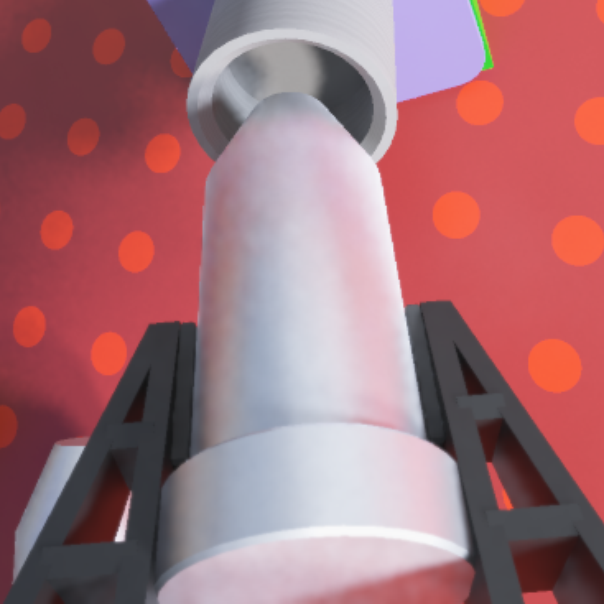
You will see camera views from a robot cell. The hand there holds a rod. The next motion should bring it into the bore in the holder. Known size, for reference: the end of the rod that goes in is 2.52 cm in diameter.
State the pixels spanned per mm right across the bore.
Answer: 6.2
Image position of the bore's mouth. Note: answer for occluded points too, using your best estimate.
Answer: (291, 117)
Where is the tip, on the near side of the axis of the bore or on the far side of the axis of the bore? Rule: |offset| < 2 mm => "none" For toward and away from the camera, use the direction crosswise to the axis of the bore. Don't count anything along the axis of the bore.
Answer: none
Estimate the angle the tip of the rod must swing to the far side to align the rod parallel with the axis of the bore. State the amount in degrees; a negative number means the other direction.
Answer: 1
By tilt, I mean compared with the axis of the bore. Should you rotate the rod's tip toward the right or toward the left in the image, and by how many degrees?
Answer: Toward the right, 7°
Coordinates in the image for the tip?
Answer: (289, 123)
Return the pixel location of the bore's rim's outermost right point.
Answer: (372, 127)
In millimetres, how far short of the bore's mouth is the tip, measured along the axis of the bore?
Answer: 3 mm
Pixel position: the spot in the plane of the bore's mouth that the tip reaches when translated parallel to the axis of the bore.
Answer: (290, 112)
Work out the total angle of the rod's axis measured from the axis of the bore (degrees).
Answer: 7°
